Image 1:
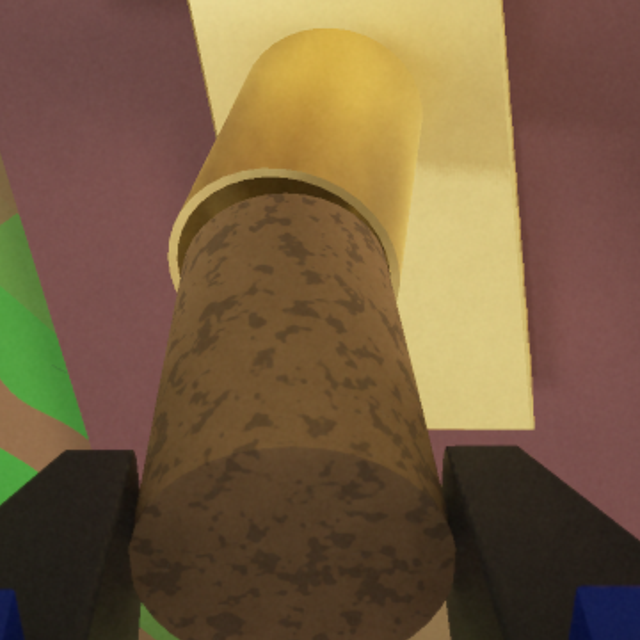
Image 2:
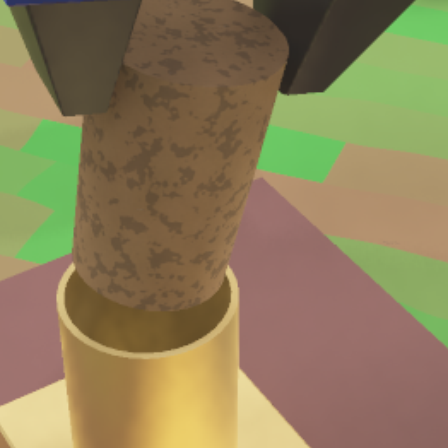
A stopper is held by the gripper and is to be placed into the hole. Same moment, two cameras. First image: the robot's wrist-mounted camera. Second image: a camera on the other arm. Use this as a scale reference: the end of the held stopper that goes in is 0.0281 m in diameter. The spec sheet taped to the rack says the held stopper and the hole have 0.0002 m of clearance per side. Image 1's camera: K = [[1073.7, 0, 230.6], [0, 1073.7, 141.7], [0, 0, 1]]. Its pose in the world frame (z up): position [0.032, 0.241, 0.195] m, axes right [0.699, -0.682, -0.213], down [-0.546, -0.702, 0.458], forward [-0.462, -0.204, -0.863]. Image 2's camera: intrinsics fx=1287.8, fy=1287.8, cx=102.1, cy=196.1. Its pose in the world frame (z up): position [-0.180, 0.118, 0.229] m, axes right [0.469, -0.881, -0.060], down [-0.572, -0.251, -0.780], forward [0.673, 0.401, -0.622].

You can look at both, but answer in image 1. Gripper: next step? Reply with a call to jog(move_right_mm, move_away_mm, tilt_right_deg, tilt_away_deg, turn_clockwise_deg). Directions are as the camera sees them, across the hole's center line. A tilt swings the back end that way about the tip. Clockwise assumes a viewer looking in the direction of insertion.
jog(-0.7, 2.5, -11, 1, 0)
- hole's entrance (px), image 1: (281, 271)
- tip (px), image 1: (284, 281)
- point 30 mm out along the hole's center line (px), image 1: (233, 427)
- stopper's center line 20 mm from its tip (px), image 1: (287, 389)
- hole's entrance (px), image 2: (147, 292)
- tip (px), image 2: (148, 259)
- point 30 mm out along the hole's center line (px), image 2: (139, 151)
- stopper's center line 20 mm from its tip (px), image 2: (166, 163)
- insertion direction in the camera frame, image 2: [0.06, 0.78, 0.62]
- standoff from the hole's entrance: 5.3 mm
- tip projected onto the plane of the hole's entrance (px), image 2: (149, 282)
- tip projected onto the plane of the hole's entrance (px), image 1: (291, 258)
